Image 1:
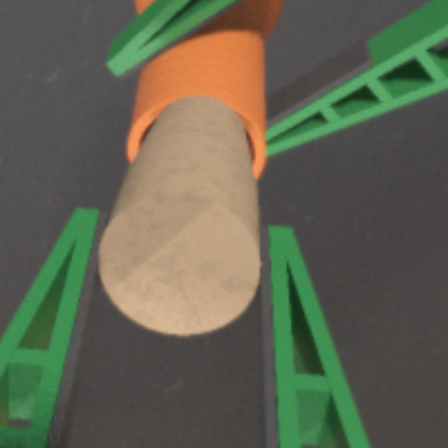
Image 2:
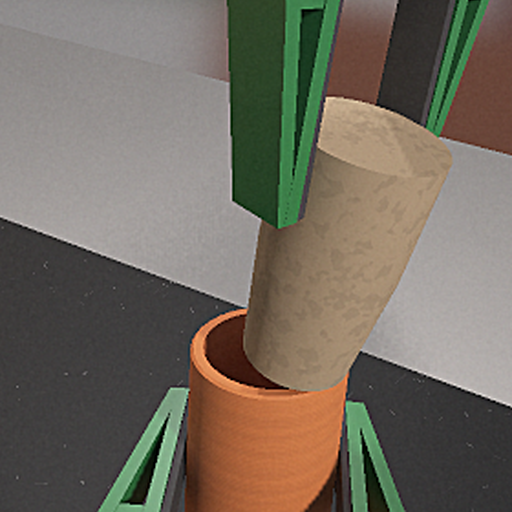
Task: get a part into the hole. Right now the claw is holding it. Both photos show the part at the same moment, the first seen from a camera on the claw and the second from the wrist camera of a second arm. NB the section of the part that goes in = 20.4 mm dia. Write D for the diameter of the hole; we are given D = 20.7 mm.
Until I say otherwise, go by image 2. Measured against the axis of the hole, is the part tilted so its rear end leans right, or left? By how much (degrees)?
11° right
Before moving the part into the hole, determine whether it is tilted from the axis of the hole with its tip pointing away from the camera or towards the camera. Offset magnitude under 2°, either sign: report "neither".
Away
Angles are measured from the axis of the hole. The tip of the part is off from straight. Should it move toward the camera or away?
toward
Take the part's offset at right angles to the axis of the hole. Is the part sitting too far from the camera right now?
No
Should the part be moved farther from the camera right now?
Yes
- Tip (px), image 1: (199, 138)
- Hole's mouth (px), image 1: (196, 153)
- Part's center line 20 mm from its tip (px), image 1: (189, 200)
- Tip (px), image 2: (296, 350)
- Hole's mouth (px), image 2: (270, 347)
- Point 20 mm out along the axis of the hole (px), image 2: (280, 228)
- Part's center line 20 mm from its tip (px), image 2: (334, 239)
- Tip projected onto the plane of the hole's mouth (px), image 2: (294, 363)
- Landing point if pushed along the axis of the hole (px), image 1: (199, 130)
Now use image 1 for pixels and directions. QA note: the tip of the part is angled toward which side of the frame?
Right
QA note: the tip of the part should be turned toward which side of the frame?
Left
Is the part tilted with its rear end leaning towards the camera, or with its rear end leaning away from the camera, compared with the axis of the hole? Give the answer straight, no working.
Towards
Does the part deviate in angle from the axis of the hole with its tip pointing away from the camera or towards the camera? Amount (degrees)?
12° away
